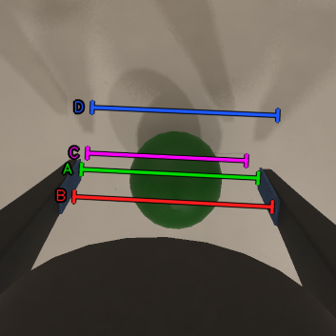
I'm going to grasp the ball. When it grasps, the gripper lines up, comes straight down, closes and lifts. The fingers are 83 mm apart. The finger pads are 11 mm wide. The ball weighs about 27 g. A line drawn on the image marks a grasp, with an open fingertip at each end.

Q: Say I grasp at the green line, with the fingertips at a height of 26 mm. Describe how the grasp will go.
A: It's held firmly, and lifts cleanly.
